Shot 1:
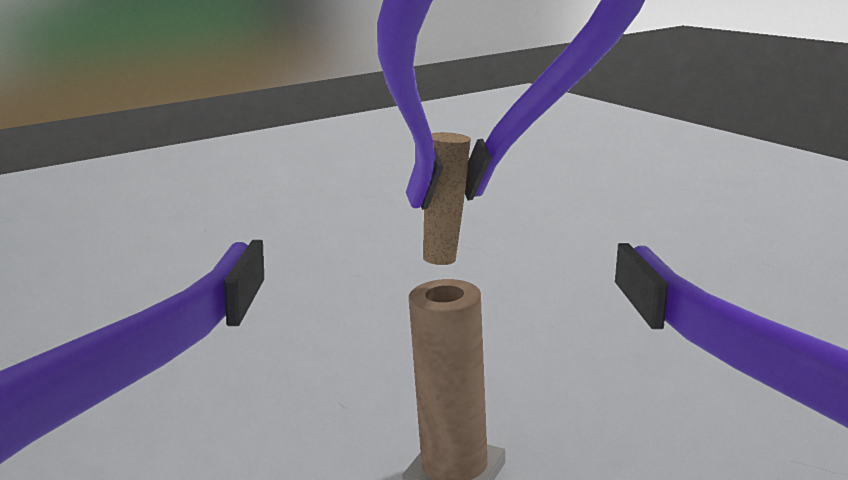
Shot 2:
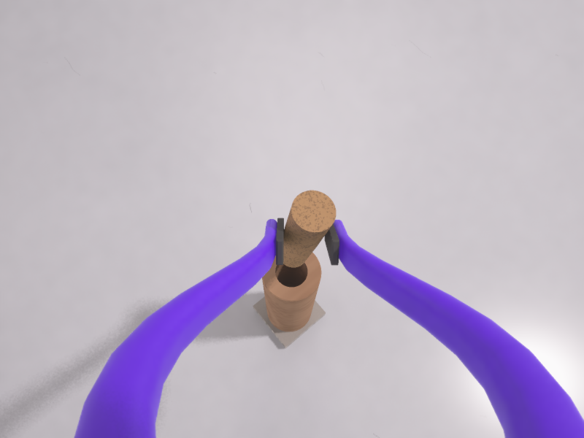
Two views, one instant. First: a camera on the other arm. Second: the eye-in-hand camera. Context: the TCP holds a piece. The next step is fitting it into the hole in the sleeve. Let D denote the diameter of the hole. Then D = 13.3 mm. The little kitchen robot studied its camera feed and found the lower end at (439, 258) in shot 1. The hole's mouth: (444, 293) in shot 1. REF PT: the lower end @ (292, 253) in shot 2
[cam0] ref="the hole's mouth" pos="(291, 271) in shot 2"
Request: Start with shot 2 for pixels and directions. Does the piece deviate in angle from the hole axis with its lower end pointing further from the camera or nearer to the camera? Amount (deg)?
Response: 1° further
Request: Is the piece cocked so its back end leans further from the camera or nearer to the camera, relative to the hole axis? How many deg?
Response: 1° nearer
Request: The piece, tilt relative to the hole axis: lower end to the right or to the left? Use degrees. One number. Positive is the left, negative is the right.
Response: 8
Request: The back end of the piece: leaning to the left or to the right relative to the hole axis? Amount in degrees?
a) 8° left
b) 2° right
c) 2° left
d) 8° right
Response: d
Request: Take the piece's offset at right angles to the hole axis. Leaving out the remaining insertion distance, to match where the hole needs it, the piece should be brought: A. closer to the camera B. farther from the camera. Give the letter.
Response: A
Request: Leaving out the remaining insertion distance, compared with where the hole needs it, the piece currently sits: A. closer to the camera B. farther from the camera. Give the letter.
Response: B
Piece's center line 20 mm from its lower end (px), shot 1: (443, 202)
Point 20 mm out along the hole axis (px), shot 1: (441, 238)
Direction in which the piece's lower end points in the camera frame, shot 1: [-0.07, 0.93, 0.35]
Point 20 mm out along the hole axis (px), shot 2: (292, 254)
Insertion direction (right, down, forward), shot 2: [-0.02, 0.41, 0.91]
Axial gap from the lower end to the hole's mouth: 12 mm
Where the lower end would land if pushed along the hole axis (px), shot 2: (292, 263)
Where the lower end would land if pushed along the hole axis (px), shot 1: (441, 289)
